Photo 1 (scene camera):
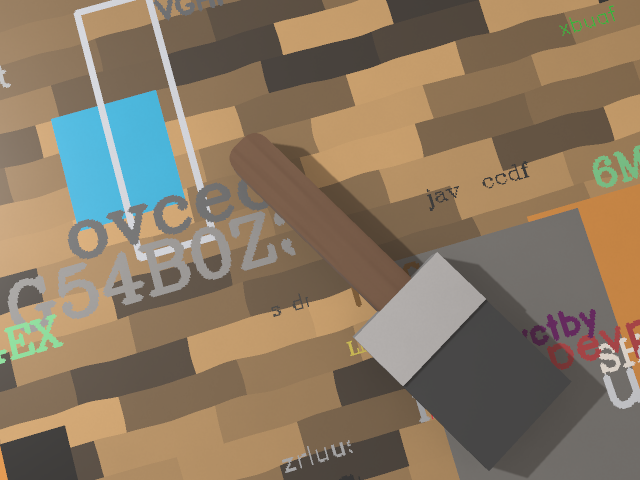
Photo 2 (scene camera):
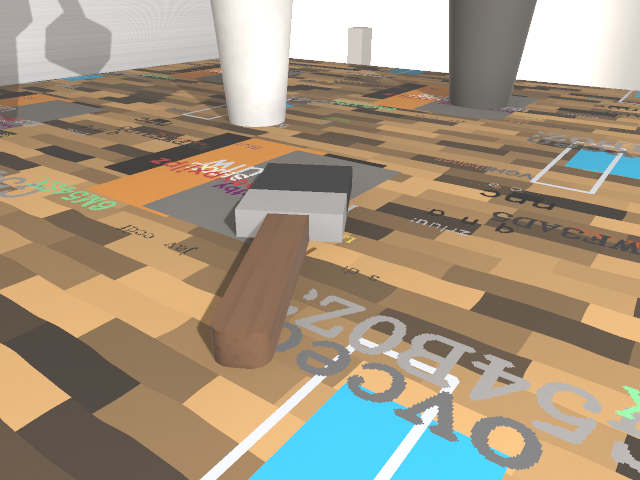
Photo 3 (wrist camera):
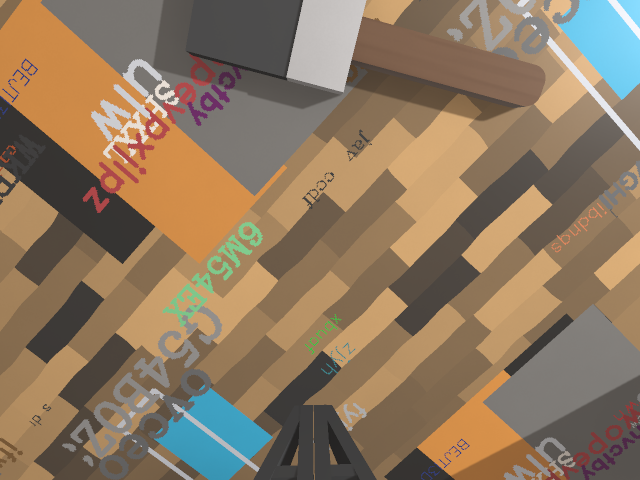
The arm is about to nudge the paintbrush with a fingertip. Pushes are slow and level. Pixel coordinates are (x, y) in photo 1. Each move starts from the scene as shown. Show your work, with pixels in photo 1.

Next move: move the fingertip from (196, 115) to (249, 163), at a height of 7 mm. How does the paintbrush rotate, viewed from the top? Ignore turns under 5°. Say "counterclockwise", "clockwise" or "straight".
Center of mass: (405, 306)
The line of the push goes through the center of mass.
That leaves almost no lever to turn it.
Answer: straight

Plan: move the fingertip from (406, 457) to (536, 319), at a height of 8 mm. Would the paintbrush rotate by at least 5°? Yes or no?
Center of mass: (405, 306)
Looking along the push, its line passes 40 mm right of the center of mass.
Pushing on the right turns it counterclockwise.
Answer: Yes

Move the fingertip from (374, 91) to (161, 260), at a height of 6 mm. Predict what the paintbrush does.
Center of mass: (405, 306)
Looking along the push, its line passes 76 mm right of the center of mass.
Pushing on the right turns it counterclockwise.
Answer: It slides, and turns counterclockwise by about 35° (seen from above).

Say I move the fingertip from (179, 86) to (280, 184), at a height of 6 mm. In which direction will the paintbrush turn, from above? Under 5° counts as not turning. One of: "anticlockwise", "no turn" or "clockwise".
Center of mass: (405, 306)
The line of the push goes through the center of mass.
That leaves almost no lever to turn it.
Answer: no turn

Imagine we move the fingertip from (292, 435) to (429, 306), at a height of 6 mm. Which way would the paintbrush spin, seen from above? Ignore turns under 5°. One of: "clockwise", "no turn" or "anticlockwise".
Center of mass: (405, 306)
Looking along the push, its line passes 7 mm right of the center of mass.
Pushing on the right turns it counterclockwise.
Answer: anticlockwise

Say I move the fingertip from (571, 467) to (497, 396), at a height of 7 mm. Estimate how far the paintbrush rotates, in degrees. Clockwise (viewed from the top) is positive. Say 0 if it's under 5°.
Center of mass: (405, 306)
The line of the push goes through the center of mass.
That leaves almost no lever to turn it.
Answer: 0
